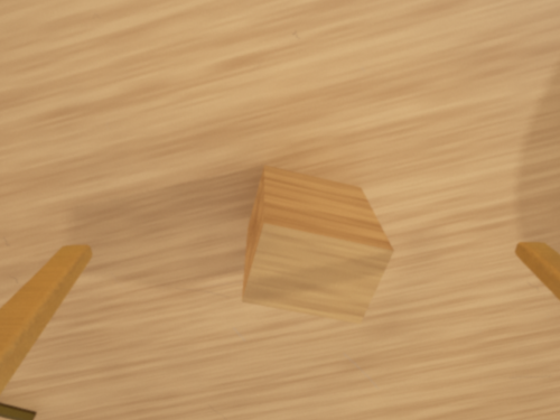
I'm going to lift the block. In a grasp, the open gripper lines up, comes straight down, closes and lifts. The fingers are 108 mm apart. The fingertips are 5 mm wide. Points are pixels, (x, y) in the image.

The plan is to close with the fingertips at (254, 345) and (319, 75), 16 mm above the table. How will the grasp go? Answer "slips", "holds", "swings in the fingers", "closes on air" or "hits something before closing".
holds
